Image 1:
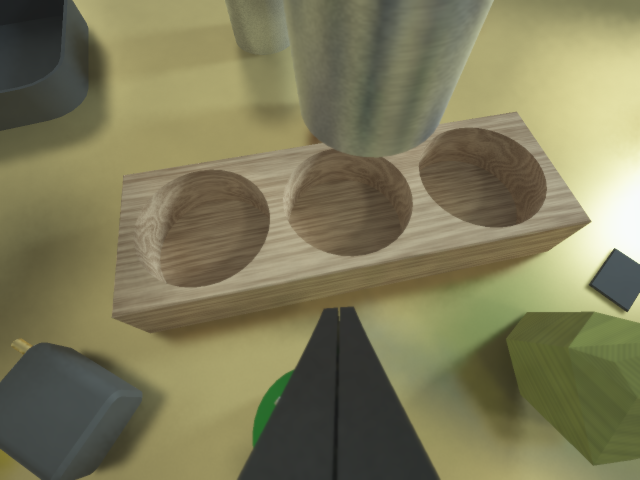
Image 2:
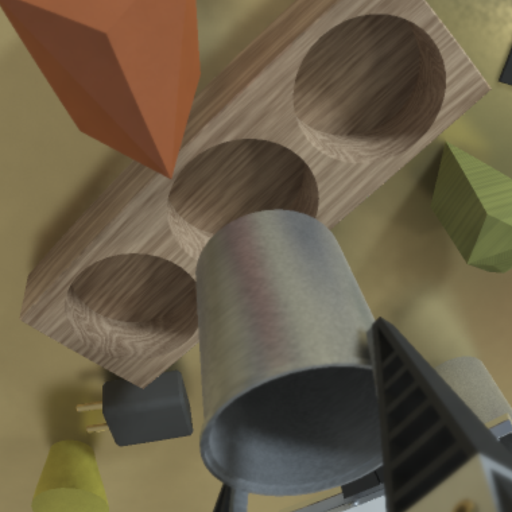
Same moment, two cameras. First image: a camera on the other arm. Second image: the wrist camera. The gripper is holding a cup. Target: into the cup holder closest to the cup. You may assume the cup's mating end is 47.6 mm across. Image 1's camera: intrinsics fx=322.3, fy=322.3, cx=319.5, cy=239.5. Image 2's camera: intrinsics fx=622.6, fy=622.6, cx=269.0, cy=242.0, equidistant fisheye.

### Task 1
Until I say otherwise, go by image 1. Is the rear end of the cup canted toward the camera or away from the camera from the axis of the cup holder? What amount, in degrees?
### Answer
Toward, 1 deg
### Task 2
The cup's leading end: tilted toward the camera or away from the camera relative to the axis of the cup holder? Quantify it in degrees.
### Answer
Away, 1 deg
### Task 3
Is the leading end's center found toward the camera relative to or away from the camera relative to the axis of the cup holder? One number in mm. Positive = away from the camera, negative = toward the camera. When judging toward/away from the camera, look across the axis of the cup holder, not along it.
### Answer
5.5
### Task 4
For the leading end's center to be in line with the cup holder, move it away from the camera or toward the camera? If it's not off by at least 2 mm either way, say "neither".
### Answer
Toward
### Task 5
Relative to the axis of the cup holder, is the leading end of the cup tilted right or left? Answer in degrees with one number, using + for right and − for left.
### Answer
2
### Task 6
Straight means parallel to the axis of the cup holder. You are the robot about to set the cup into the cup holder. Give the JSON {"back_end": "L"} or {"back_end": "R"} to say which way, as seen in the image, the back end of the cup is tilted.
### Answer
{"back_end": "L"}
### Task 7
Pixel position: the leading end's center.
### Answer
[370, 101]
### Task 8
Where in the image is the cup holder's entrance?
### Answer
[347, 197]
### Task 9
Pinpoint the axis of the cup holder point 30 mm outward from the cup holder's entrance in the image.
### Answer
[353, 152]
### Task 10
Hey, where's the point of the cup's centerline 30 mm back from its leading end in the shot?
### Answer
[382, 4]
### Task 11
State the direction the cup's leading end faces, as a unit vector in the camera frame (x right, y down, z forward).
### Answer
[0.04, 0.44, 0.90]
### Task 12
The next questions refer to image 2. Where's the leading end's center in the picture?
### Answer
[269, 271]
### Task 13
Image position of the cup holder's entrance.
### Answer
[244, 208]
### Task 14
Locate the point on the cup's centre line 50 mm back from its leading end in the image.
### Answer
[299, 390]
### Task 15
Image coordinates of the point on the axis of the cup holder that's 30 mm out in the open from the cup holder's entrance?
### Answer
[256, 253]
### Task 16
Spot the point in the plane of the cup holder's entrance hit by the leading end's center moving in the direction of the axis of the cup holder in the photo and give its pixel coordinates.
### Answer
[246, 194]
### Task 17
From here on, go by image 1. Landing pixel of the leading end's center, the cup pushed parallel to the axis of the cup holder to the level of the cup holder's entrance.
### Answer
[356, 188]
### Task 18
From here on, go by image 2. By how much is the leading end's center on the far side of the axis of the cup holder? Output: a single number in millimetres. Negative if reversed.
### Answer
-5.9
